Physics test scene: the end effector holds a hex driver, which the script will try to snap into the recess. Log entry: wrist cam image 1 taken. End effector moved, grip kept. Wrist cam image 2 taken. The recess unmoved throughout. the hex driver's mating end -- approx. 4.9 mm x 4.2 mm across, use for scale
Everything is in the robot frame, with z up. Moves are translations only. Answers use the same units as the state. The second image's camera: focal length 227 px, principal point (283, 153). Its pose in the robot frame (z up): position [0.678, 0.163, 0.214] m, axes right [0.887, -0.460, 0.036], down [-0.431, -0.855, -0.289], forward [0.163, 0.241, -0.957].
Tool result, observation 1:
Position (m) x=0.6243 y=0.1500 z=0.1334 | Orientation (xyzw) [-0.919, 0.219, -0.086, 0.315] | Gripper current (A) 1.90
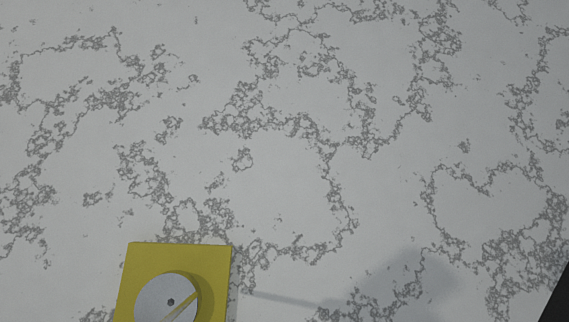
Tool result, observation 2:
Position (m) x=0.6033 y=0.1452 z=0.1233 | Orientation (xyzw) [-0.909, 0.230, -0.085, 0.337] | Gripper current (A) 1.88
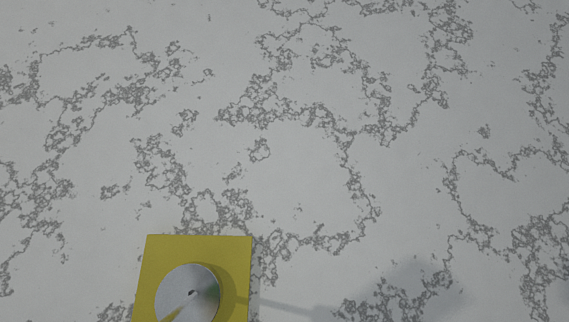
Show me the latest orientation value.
[-0.909, 0.230, -0.085, 0.337]

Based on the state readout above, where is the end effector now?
x=0.6033 y=0.1452 z=0.1233

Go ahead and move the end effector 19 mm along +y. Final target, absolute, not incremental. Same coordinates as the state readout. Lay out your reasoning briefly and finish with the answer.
Now at x=0.6033 y=0.1452 z=0.1233
Move by x=0.0000 y=0.0190 z=0.0000
x: 0.6033 + 0.0000 = 0.6033
y: 0.1452 + 0.0190 = 0.1642
z: 0.1233 + 0.0000 = 0.1233
So: x=0.6033 y=0.1642 z=0.1233

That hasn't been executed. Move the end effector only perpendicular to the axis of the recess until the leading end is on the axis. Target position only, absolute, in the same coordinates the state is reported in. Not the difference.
x=0.6012 y=0.1464 z=0.1233
